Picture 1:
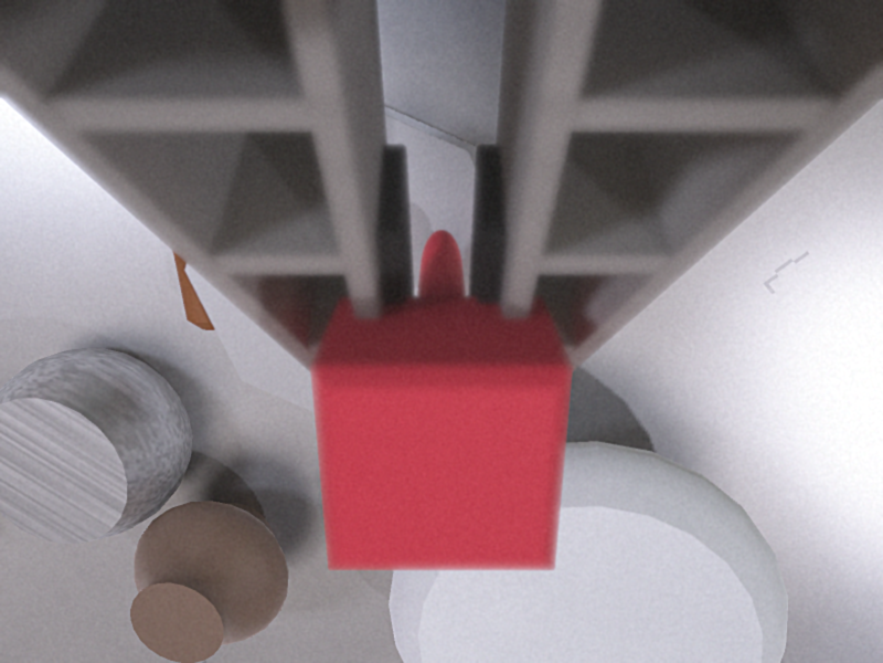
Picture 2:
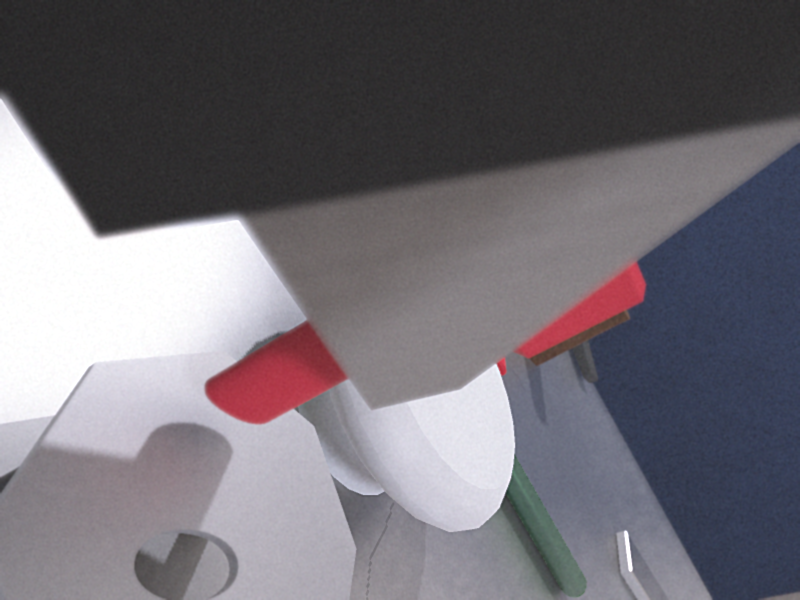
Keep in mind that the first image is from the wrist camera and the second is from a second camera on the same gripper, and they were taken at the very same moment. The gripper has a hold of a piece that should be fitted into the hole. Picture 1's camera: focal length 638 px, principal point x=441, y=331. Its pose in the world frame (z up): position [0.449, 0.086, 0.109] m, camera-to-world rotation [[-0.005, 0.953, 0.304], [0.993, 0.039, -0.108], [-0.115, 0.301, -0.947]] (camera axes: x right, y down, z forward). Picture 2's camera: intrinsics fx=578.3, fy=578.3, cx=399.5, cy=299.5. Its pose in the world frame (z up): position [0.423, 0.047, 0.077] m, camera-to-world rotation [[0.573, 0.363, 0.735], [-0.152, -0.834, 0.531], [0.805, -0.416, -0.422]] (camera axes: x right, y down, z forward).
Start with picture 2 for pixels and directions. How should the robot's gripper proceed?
Tilt the piece's back end 3.8° down in the image and 7.3° closer to the camera, pivoting on its tip. Shift the piece 14.5 mm down in the image and 9.4 mm closer to the camera. Then slide it straight in.

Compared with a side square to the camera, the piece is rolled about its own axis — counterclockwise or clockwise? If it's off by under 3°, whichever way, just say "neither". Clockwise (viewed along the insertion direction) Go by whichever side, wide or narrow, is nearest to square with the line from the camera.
clockwise
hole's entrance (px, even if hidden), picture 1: x=324, y=245
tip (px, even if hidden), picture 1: x=441, y=270
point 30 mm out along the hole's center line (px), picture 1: x=235, y=299
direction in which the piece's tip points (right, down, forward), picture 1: [0.00, -0.38, 0.92]
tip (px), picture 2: x=236, y=403
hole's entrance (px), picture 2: x=190, y=565
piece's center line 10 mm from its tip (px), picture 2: x=300, y=366
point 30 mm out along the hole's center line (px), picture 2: x=424, y=484
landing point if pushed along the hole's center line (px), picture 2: x=210, y=416
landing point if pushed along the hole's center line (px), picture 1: x=445, y=263

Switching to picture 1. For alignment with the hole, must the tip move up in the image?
yes

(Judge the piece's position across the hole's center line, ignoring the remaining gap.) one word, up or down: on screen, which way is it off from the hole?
down
